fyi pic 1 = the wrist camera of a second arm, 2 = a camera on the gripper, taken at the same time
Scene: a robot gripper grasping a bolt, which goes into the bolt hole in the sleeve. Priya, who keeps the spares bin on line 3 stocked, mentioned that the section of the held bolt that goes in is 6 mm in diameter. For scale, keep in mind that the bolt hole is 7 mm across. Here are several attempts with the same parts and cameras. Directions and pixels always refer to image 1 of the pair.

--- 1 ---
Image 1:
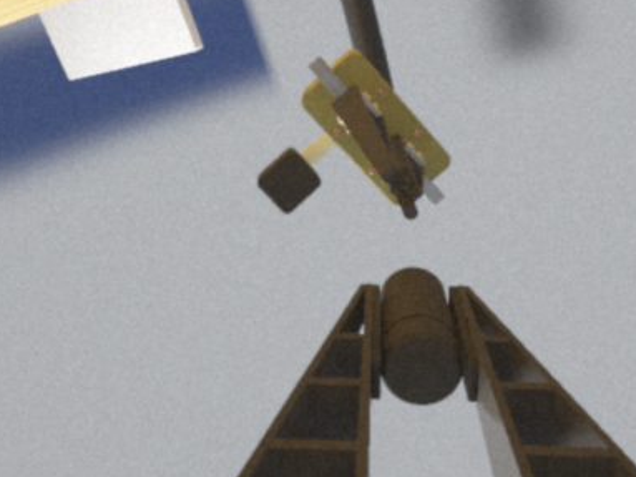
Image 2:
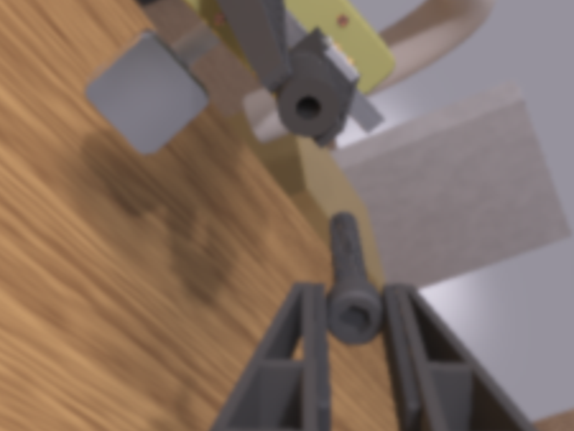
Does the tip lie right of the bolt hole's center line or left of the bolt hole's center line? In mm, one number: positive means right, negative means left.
3.2

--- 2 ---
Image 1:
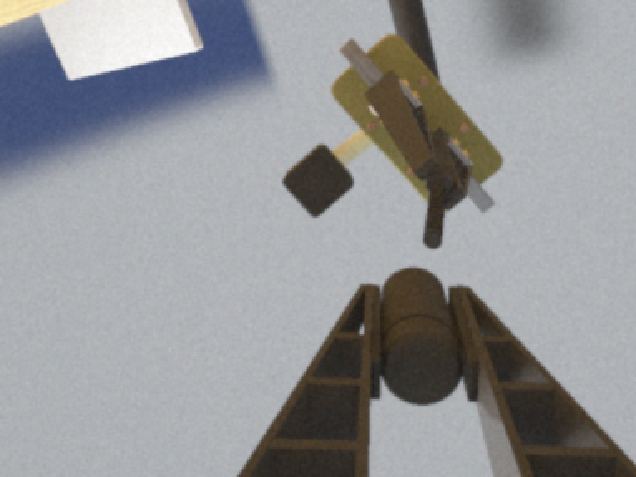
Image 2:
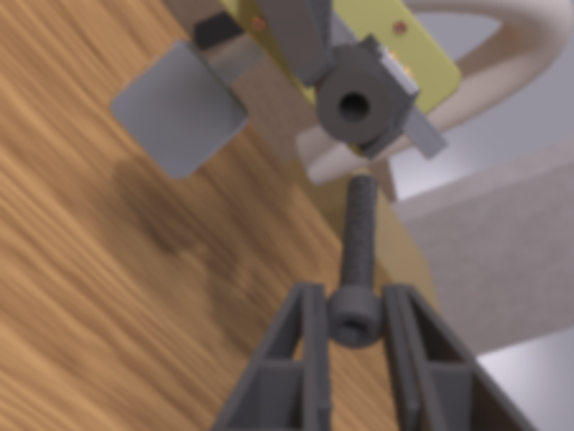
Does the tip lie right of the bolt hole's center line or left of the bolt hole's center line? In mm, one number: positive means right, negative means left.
8.2
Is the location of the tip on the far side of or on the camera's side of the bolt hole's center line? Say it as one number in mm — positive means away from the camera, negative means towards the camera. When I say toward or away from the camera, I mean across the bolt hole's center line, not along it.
-4.3
